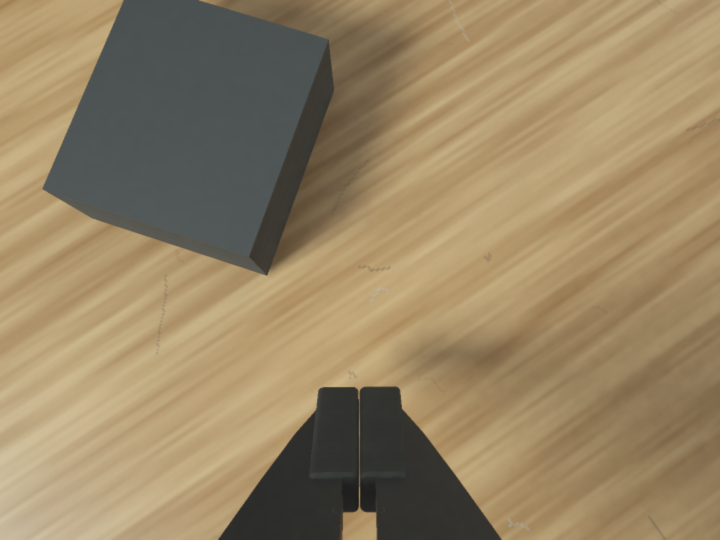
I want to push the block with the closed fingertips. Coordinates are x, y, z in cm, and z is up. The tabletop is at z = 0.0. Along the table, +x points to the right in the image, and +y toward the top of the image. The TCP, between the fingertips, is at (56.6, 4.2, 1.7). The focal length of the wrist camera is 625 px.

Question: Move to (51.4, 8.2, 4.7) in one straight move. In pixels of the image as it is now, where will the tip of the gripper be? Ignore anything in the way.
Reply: (27, 156)

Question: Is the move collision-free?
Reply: Yes
